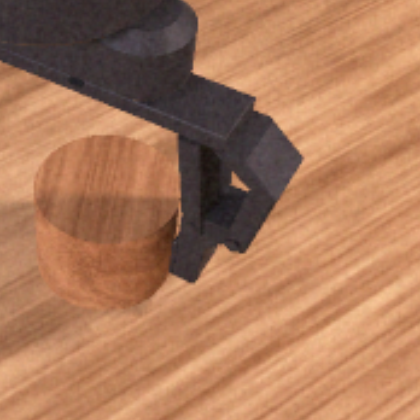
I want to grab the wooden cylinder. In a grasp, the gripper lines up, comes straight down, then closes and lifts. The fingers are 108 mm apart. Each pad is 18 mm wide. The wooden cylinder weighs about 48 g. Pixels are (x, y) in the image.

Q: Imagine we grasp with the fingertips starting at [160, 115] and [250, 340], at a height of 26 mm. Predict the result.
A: A finger catches its edge, and pushes it aside.
